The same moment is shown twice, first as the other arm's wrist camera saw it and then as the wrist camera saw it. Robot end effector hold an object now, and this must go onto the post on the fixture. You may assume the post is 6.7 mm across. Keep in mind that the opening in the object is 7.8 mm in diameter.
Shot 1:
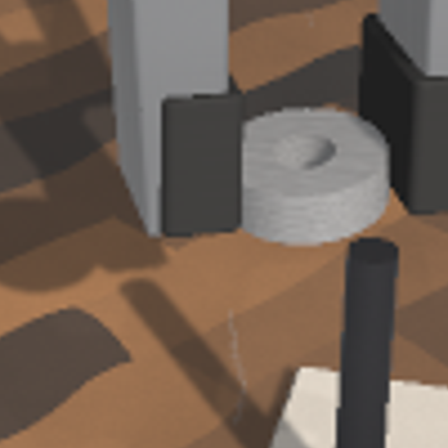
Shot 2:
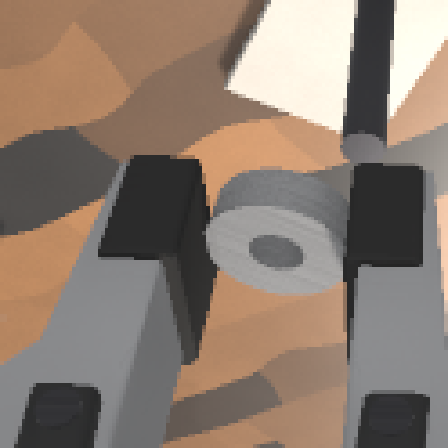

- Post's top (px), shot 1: [373, 250]
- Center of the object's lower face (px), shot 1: [306, 199]
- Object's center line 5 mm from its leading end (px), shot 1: [304, 164]
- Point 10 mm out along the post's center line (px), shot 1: [377, 180]
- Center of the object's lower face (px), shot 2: [287, 214]
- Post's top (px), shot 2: [363, 148]
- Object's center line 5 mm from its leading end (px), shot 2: [279, 241]
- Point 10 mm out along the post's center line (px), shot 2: [358, 199]
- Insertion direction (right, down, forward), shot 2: [0.00, -0.70, 0.71]
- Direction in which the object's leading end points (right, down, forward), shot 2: [0.11, -0.73, 0.68]
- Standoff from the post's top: 10.2 mm
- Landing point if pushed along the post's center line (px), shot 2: [295, 162]
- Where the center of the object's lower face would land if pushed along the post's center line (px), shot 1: [302, 271]

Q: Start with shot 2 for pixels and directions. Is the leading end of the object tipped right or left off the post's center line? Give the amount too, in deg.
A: 6° right

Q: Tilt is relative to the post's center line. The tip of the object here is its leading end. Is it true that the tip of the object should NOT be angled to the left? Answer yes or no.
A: no

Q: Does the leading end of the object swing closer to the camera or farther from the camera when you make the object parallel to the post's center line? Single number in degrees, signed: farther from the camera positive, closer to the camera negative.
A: +3

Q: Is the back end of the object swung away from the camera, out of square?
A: Yes

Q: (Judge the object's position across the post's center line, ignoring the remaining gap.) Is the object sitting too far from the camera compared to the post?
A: Yes
